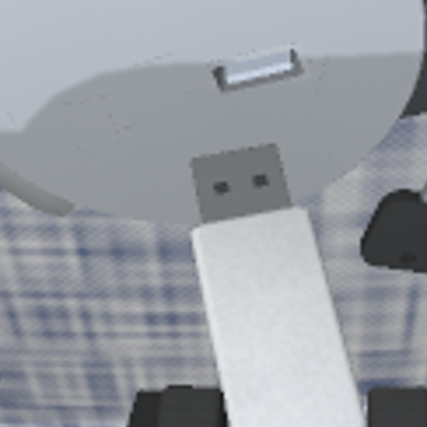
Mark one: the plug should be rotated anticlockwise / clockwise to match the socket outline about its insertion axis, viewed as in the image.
anticlockwise
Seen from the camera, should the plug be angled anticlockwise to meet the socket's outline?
Yes
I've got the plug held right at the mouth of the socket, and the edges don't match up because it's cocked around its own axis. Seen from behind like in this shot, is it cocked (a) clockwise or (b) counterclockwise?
a
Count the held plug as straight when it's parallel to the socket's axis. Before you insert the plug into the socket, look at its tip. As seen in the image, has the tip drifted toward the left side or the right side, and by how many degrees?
The left side, 10.4 degrees
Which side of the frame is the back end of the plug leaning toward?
Right
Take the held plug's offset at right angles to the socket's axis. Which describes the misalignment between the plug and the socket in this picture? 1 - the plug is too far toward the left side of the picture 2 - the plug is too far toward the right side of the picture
1
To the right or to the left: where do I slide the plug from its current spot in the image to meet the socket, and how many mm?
To the right, 3.4 mm
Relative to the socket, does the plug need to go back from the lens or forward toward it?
Forward toward the lens, 7.1 mm.
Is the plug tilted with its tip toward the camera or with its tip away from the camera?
It's tilted 12.3° with its tip toward the camera.
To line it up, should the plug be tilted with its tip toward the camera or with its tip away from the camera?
Tilt it 12.3° with its tip away from the camera.
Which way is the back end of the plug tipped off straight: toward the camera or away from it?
The back end is tipped away from the camera.
